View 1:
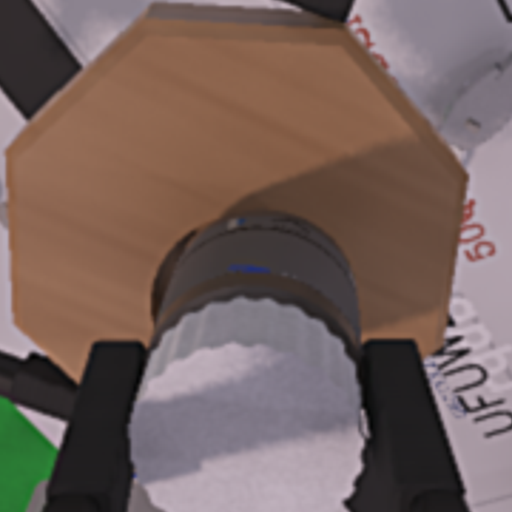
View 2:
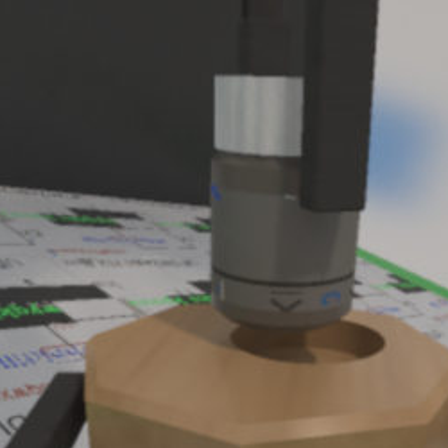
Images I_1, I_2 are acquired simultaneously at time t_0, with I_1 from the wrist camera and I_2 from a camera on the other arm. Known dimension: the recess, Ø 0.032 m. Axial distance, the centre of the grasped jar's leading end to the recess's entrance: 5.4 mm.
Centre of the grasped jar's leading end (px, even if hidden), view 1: (264, 292)
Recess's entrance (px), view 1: (249, 307)
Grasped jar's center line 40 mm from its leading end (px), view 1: (247, 430)
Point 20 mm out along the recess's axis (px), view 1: (249, 366)
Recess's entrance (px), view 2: (307, 337)
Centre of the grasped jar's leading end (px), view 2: (281, 310)
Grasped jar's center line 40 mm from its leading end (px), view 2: (290, 102)
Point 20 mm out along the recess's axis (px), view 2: (311, 240)
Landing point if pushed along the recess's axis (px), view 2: (280, 335)
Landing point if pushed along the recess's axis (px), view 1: (263, 278)
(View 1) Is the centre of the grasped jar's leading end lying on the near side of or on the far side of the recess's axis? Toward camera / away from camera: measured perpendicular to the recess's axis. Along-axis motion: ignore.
Near side
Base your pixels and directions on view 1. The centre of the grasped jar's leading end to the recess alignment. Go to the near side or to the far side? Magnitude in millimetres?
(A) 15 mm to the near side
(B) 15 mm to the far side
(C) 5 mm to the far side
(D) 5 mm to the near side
C
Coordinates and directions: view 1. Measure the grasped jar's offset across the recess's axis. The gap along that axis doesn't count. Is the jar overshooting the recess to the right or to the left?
right
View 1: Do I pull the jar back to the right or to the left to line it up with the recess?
left
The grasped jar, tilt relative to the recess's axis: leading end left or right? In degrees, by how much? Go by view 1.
Right, 4°
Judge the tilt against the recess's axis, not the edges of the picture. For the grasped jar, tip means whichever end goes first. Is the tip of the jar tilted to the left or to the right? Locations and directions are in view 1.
The tip is tilted to the right.
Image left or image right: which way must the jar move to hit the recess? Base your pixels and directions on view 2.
Image right
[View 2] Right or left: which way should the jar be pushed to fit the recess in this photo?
It should be pushed to the right.
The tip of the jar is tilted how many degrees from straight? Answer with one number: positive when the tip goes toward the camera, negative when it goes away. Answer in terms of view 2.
-3°
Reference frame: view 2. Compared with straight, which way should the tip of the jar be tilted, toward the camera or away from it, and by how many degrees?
Toward the camera, 3°
